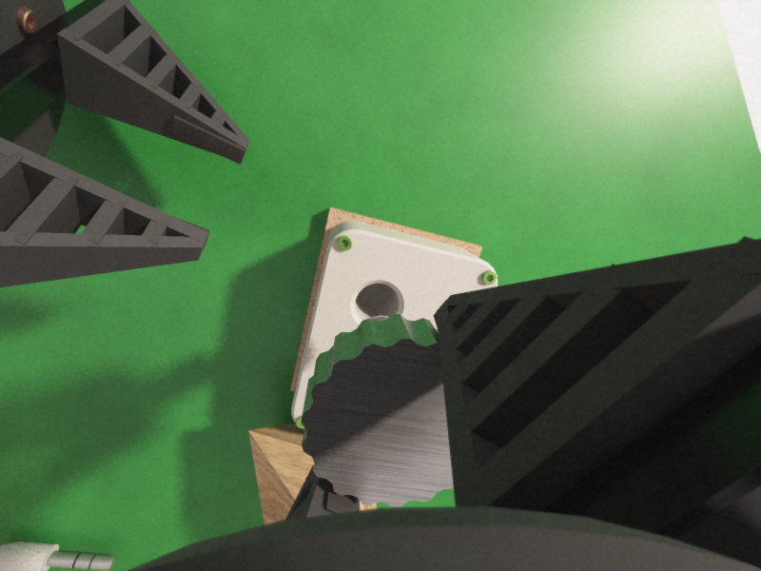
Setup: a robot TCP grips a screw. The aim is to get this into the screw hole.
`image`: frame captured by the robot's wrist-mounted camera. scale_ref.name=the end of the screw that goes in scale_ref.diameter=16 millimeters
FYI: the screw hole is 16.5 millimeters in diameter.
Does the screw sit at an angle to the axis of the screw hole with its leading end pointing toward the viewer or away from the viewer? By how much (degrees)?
0.1° away

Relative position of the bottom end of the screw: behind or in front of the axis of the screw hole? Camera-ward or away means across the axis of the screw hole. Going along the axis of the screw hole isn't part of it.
behind

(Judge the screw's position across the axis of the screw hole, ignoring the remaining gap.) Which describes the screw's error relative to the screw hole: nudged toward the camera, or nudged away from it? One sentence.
It's nudged away from the camera.
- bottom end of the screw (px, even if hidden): (380, 338)
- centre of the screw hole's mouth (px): (377, 306)
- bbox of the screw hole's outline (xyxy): [355, 284, 399, 326]
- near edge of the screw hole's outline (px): (372, 285)
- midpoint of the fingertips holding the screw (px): (391, 381)
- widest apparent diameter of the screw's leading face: 47 px
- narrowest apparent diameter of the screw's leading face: 43 px
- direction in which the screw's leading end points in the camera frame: [-0.10, -0.28, 0.95]
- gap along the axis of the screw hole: 23.0 mm
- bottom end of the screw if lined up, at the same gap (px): (385, 331)
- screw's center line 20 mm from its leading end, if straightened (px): (388, 372)
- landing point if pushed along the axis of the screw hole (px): (373, 312)
